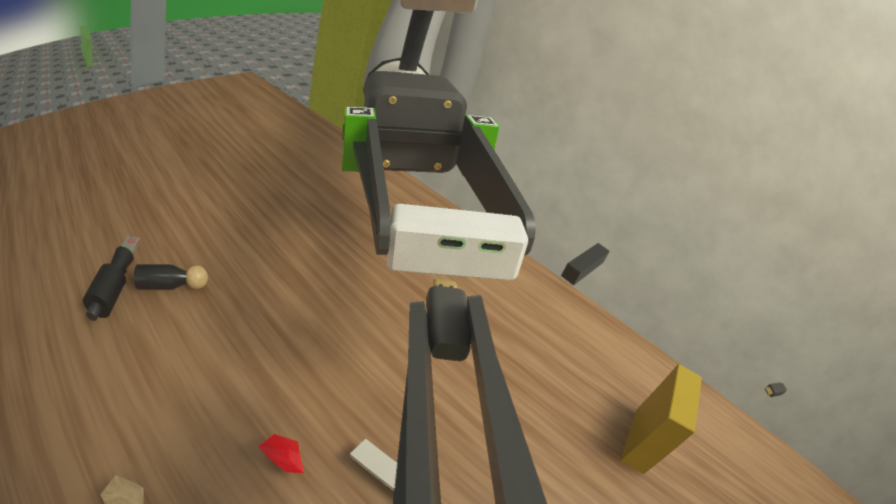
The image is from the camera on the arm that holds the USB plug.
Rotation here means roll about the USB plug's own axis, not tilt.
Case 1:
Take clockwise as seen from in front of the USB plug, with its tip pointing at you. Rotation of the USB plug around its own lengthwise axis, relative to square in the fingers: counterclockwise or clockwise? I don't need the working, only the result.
counterclockwise
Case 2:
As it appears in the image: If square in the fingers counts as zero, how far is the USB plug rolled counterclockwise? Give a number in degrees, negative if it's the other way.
-18
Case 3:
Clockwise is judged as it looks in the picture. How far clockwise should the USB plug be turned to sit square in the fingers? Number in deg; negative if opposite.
-18
